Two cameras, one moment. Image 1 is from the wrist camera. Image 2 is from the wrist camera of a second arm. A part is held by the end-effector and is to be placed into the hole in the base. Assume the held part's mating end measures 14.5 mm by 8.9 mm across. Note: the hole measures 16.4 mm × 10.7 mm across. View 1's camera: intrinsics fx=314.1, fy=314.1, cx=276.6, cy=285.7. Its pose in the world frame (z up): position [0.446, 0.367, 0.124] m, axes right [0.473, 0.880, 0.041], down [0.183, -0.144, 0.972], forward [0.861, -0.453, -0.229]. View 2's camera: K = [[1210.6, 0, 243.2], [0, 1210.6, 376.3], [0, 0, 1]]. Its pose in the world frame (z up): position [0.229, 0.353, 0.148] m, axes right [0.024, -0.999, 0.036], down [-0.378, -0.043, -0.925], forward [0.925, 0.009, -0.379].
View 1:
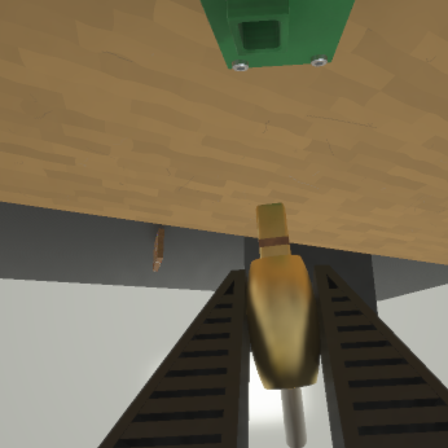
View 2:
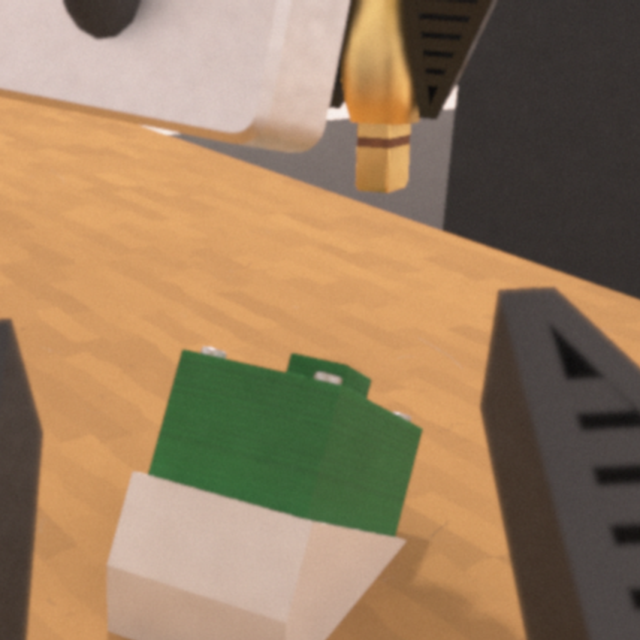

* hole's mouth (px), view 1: [260, 38]
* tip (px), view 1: [270, 212]
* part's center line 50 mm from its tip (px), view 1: [288, 373]
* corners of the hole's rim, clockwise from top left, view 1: [236, 23], [280, 21], [280, 50], [244, 52]
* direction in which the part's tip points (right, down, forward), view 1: [-0.11, -0.98, 0.15]
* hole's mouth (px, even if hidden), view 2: [332, 365]
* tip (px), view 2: [381, 188]
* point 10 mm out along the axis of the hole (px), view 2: [342, 326]
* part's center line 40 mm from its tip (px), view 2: [389, 21]
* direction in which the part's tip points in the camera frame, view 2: [-0.01, 0.96, 0.28]
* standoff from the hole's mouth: 46.3 mm
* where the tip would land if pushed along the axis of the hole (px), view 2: [334, 367]
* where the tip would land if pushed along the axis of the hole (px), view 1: [261, 41]

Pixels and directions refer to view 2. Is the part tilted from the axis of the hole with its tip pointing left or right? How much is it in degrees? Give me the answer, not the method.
right, 12°

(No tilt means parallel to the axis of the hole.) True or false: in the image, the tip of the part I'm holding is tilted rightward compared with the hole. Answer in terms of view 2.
True

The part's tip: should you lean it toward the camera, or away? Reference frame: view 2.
toward

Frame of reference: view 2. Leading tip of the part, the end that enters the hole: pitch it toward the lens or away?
Toward the lens

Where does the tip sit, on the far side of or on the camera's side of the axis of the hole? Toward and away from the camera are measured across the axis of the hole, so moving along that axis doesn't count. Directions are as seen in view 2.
far side

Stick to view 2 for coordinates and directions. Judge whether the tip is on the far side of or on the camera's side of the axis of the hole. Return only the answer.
far side
